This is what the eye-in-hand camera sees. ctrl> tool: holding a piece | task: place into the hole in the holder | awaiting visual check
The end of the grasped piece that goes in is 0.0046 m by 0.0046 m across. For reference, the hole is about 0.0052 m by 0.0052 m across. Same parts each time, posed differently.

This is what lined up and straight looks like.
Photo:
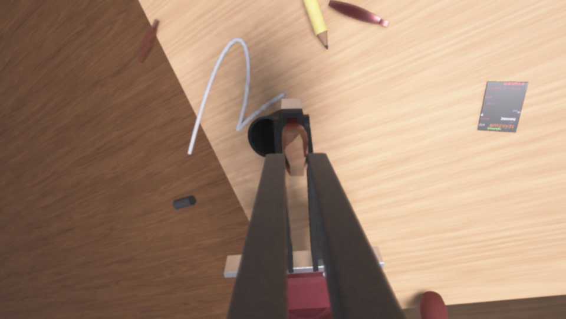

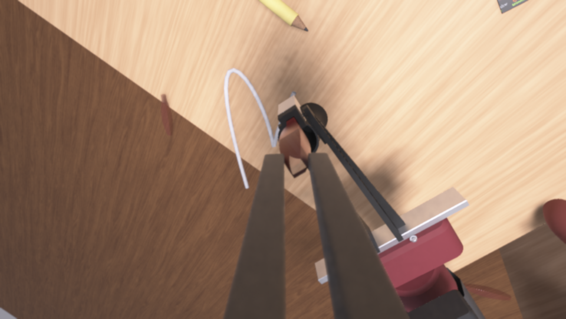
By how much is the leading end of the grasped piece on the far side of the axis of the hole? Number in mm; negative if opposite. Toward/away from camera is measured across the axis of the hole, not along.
0
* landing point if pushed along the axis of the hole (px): x=292, y=122
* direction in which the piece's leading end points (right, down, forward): [0.00, -0.39, 0.92]

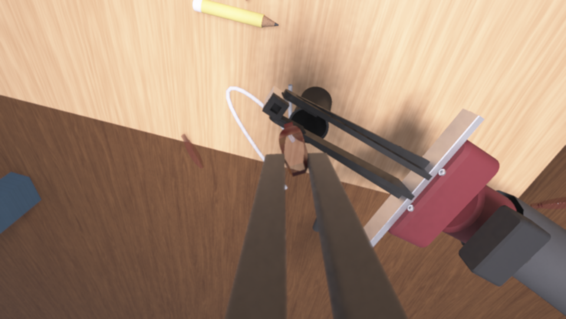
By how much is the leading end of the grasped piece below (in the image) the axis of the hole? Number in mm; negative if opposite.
6
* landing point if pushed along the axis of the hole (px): x=288, y=119
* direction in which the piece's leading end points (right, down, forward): [-0.03, -0.35, 0.94]
